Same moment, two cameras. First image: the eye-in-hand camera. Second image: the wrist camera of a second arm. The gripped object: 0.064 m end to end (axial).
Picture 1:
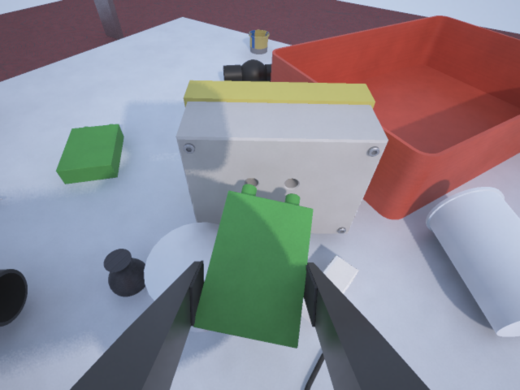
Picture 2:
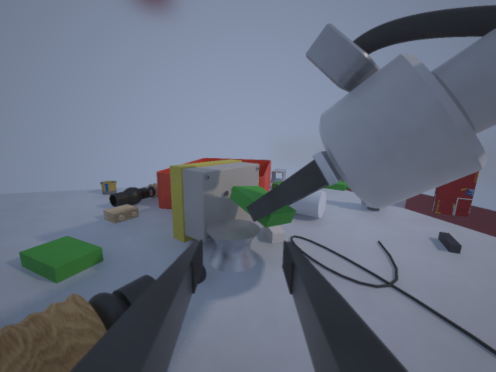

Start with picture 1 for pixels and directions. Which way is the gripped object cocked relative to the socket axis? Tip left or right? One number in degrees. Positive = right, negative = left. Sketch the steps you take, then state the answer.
Tip at (271, 191)
50 mm back along its center line: (251, 298)
If it were straight, that would be at (275, 291)
The difference has a component of 25.7 px left
At about 2.57 px/mm, that's 25.7 / 2.57 = 10.0 mm
Its rear end leans asin(10.0 / 50) = 12° that way, so its tip points right
=> 12
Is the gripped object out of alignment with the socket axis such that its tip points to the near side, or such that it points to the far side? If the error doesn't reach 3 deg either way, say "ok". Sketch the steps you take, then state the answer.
If it were straight, the gripped object would be seen about 47° from end-on
It's seen about 63° from end-on
Its rear end leans 63 - 47 = 16° to the far side, so its tip points to the near side
=> Near side
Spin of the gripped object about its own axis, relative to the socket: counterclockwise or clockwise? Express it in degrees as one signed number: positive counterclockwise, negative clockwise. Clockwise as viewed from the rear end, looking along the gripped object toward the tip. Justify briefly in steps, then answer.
Across its tip, its midline runs from (243, 185) to (299, 197)
Matched to the socket, that would run from (243, 187) to (300, 196)
So it's rolled about 6° clockwise
=> -6
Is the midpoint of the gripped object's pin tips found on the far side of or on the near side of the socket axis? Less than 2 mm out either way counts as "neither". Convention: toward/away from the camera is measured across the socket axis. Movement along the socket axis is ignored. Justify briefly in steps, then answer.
Picture 1: tip at (271, 191), socket at (271, 183)
Picture 2: tip at (240, 188), socket at (232, 192)
Let g be the gap along the axis, d the offset away from picture 1's camera, and s the offset to the right in picture 1
s ≈ -0.1 mm
In picture 1 it looks 3.8 mm out along the axis: 0.71 g + 0.7 d = 3.8
In picture 2 it looks -6.4 mm across the axis (down is positive): 0.92 d - 0.39 s = -6.4
Solving: g = 12.3 mm, d = -7.0 mm
=> Near side
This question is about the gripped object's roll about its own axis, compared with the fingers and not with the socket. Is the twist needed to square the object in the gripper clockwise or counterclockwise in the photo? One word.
counterclockwise
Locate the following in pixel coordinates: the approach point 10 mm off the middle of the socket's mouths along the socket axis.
(272, 197)
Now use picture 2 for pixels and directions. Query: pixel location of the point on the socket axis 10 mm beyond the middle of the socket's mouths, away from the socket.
(239, 194)
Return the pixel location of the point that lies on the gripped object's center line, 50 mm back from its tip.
(271, 211)
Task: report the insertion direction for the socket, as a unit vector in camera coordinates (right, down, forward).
[-0.79, -0.15, 0.59]
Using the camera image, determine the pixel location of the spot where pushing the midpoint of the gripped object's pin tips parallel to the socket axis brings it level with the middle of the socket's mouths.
(232, 186)
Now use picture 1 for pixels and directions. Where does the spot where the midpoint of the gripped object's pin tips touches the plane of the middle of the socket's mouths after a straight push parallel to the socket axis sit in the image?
(270, 174)
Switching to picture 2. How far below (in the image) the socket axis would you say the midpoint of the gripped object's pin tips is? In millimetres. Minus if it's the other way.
-6.4
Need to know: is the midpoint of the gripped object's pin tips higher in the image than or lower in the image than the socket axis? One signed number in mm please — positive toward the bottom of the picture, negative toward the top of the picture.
-6.4
